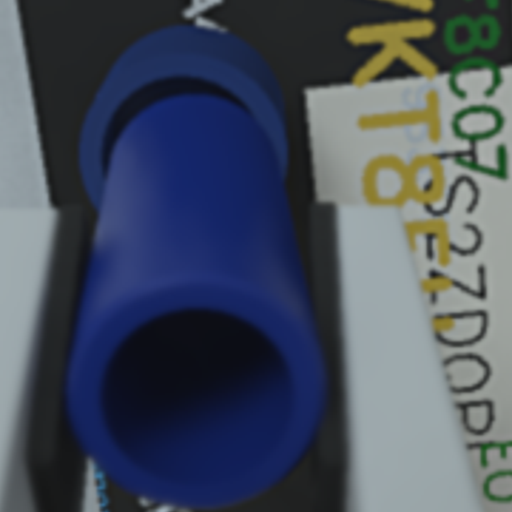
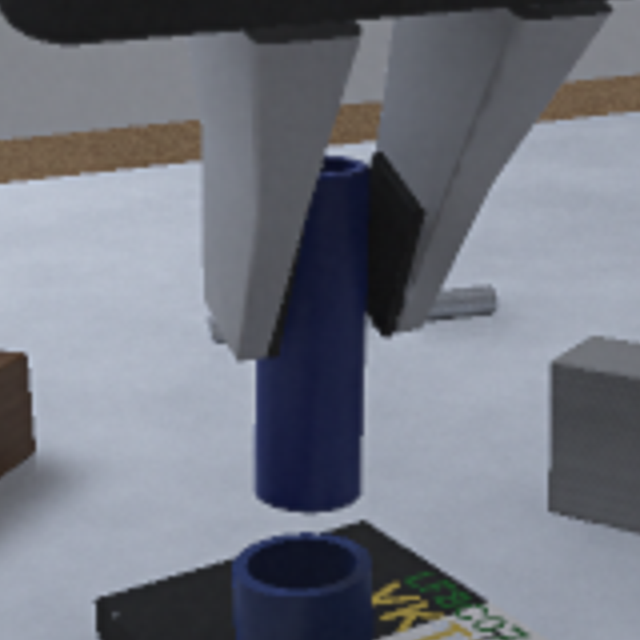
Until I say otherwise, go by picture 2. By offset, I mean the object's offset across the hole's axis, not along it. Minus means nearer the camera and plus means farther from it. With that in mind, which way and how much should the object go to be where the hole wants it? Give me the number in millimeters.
-1.3 mm

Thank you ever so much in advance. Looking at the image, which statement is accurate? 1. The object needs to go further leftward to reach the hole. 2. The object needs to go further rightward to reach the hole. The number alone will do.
1

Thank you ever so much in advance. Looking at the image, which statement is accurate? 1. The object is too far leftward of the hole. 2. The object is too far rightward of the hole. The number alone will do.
2

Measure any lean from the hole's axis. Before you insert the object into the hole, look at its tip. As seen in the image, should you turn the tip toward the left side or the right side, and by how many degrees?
The right side, 3 degrees
